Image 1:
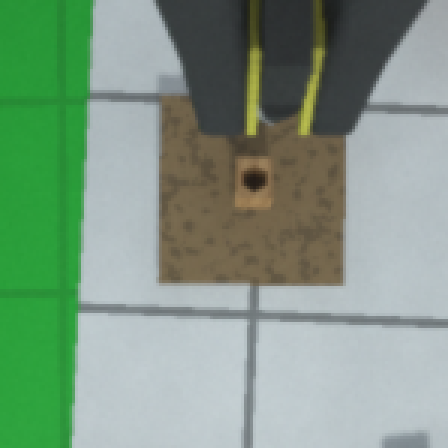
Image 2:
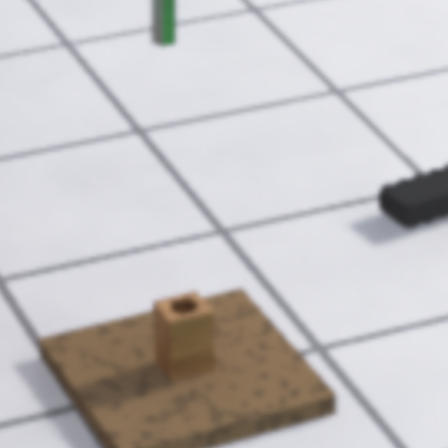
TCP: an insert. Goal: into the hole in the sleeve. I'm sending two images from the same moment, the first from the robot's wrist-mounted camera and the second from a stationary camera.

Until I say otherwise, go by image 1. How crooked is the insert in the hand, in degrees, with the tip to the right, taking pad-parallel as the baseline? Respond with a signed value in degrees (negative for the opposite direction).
0.1
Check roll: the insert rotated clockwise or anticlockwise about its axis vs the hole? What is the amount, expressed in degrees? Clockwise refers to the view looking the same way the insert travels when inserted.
Hard to tell from this view: somewhere between 25.0° clockwise and 5.0° anticlockwise. I'd look again from closer, or from another side.
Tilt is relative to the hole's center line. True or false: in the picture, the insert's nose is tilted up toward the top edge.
True
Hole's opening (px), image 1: (254, 178)
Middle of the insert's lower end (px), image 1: (271, 109)
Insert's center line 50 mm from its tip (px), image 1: (288, 23)
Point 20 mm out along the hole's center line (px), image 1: (256, 161)
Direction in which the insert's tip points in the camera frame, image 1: [0.00, 0.00, 1.00]
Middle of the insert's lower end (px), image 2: (164, 41)
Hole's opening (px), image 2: (183, 305)
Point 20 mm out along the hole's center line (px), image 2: (180, 220)
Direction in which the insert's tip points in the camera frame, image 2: [-0.04, 0.81, 0.58]
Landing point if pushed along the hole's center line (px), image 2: (173, 304)
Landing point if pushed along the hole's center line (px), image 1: (260, 172)
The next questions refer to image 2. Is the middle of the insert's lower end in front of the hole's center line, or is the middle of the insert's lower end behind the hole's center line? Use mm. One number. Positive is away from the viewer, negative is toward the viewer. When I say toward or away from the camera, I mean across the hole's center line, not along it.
0.7
